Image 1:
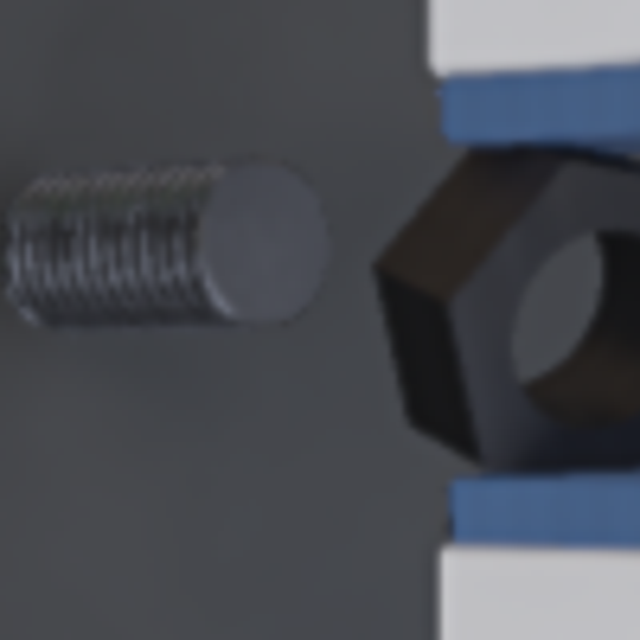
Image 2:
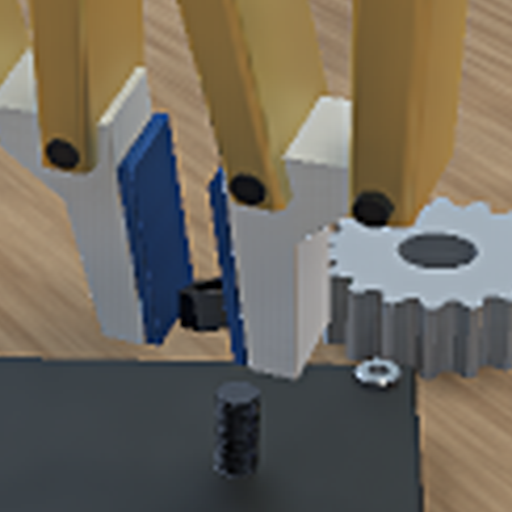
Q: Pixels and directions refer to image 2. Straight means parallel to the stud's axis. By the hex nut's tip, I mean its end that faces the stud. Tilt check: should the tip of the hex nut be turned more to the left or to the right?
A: left
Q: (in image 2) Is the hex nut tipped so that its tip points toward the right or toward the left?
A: Its tip points toward the right.
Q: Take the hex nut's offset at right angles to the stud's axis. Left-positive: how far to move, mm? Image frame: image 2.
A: -2.0 mm
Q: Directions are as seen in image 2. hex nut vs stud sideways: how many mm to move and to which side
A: 2.0 mm, right
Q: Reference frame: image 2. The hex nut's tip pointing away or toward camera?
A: toward
